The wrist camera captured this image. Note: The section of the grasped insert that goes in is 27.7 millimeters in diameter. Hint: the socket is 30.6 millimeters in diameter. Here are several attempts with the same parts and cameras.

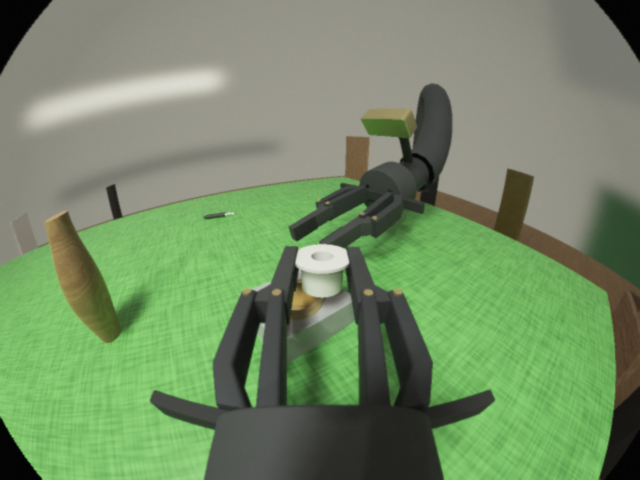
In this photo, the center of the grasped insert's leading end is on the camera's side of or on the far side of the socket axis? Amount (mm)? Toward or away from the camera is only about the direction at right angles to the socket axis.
camera's side, 1.6 mm
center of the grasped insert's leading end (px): (322, 285)

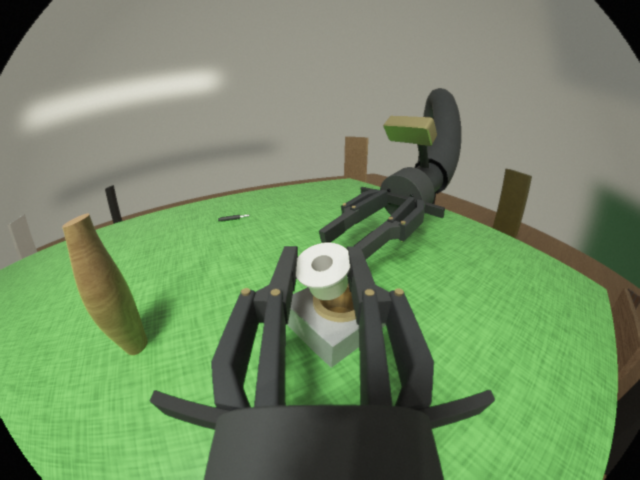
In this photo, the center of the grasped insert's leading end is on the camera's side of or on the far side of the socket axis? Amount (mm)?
far side, 1.4 mm
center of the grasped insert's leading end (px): (328, 283)

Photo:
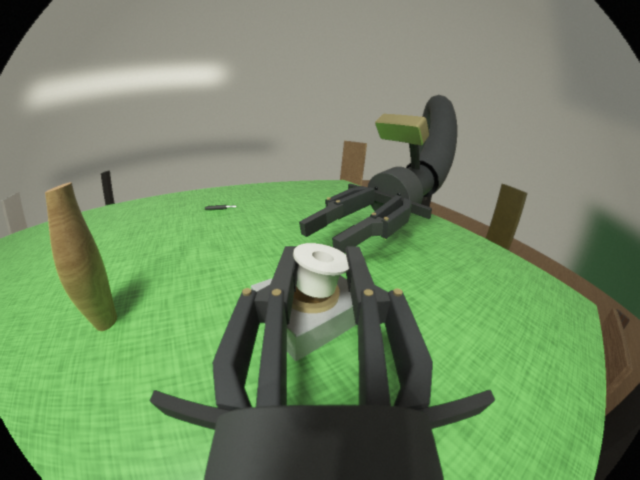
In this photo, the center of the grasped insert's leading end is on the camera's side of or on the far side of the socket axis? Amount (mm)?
camera's side, 1.2 mm
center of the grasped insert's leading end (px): (315, 284)
